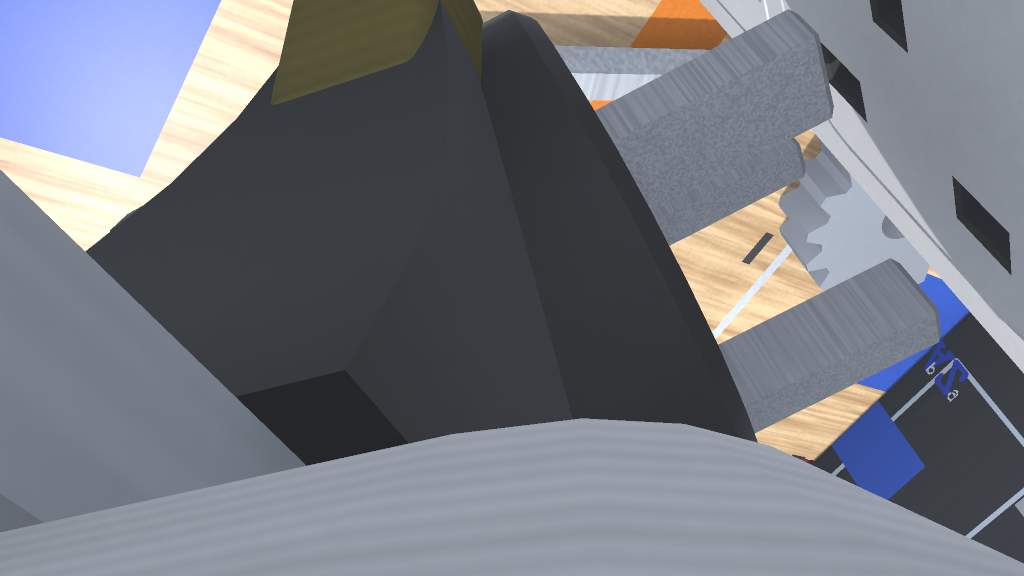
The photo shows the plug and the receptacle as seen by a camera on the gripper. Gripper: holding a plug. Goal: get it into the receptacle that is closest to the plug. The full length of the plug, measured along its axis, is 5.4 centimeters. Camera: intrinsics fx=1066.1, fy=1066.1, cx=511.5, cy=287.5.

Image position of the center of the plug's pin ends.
(832, 132)

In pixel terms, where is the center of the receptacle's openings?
(894, 64)

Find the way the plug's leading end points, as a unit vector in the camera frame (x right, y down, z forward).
[0.89, -0.46, -0.07]

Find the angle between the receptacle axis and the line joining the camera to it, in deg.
71.5

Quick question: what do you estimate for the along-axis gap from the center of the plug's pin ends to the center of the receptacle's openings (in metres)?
0.007

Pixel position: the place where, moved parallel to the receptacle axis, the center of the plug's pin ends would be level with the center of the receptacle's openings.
(916, 89)

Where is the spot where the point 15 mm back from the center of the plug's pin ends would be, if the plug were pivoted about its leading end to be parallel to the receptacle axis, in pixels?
(661, 220)

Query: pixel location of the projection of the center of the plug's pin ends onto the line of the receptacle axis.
(811, 107)

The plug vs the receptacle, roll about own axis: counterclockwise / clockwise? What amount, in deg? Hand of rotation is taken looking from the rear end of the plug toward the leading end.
0.0°

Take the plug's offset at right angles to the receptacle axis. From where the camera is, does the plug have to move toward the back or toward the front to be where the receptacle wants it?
back

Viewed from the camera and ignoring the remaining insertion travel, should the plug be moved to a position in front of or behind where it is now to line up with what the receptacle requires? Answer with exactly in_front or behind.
behind
